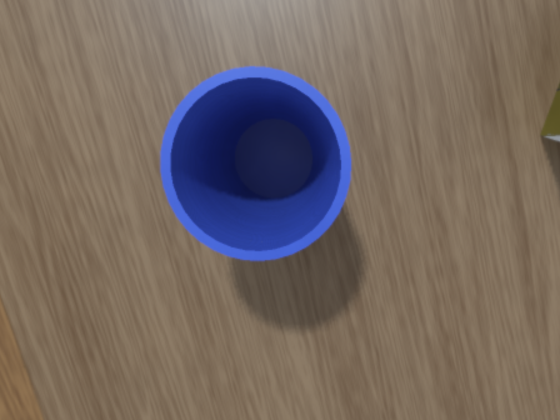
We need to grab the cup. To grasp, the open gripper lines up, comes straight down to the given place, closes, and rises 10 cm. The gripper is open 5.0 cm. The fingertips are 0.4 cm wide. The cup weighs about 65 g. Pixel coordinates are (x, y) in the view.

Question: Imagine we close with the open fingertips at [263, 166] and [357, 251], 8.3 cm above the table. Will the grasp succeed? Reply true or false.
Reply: true
